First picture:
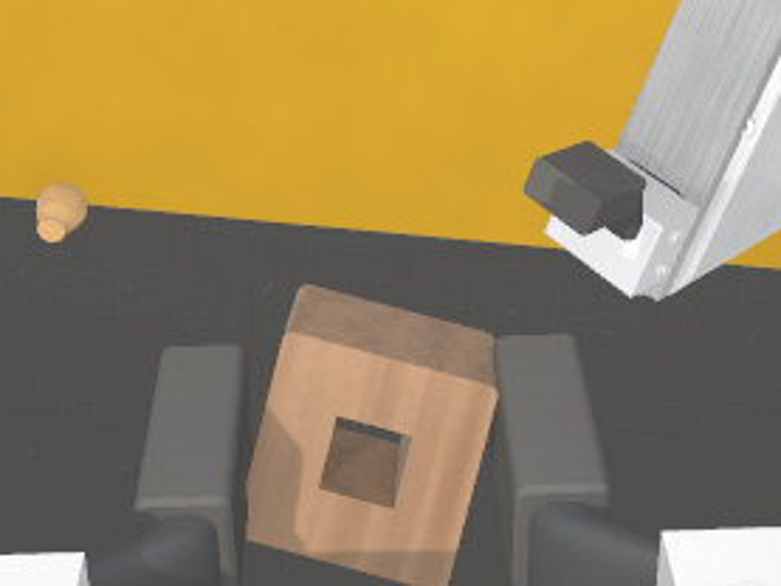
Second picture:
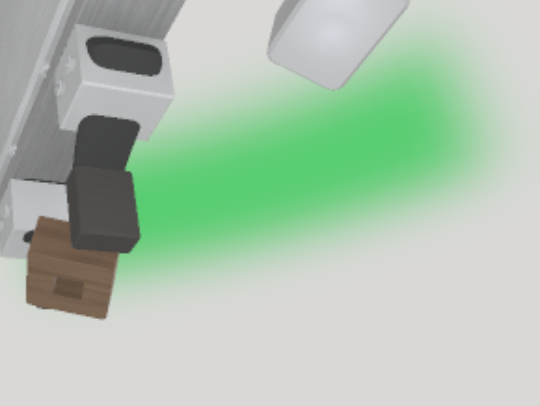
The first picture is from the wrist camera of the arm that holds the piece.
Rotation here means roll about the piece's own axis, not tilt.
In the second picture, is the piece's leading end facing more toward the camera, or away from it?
toward

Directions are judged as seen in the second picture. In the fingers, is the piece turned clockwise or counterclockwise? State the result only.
counterclockwise
